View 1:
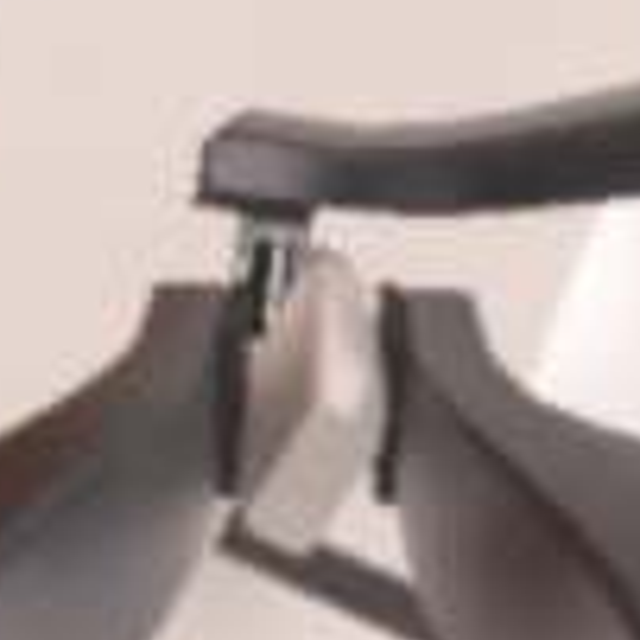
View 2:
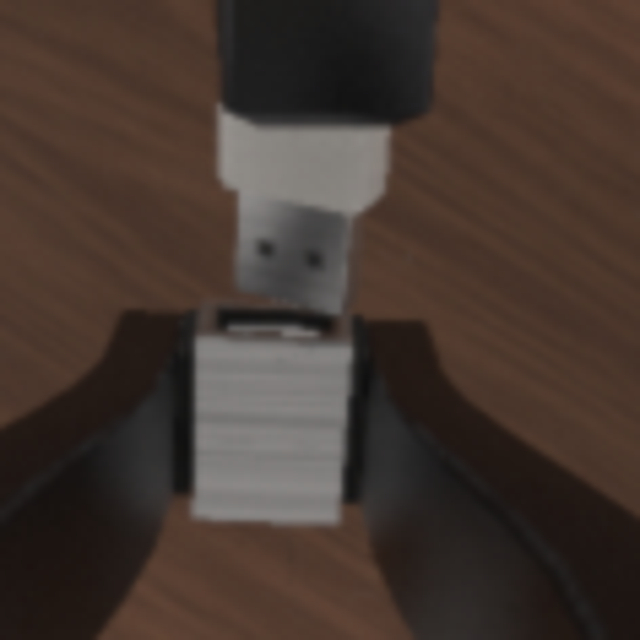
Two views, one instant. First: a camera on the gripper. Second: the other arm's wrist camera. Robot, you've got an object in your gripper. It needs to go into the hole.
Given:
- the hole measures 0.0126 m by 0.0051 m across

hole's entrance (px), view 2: [274, 320]
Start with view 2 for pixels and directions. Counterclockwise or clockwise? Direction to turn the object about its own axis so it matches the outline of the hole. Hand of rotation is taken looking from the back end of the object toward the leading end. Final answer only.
counterclockwise
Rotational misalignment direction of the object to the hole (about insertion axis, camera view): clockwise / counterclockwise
clockwise
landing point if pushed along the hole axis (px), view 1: [309, 278]
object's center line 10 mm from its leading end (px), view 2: [301, 206]
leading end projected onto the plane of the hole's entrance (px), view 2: [294, 344]
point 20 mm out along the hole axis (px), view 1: [260, 348]
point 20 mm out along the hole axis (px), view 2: [280, 147]
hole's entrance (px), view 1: [267, 291]
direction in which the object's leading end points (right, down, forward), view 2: [-0.01, 0.89, 0.46]
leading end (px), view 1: [309, 293]
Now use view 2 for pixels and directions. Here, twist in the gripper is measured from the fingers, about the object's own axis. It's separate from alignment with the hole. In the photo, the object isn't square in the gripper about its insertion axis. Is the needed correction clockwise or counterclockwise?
Counterclockwise
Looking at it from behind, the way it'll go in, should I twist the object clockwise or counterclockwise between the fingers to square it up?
counterclockwise
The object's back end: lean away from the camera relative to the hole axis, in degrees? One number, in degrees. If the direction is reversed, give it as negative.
-1
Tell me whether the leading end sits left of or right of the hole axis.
right
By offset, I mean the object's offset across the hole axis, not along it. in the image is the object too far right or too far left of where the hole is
too far right
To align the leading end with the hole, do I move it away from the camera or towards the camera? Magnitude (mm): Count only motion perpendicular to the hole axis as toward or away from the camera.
4.9 mm away
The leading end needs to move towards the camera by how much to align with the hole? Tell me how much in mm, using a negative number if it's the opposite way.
-4.9
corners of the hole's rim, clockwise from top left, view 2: [217, 307], [332, 312], [333, 334], [214, 329]
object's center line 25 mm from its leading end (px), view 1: [310, 371]
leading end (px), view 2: [297, 295]
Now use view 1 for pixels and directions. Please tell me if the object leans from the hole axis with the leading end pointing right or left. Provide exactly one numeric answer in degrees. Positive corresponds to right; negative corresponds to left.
-1
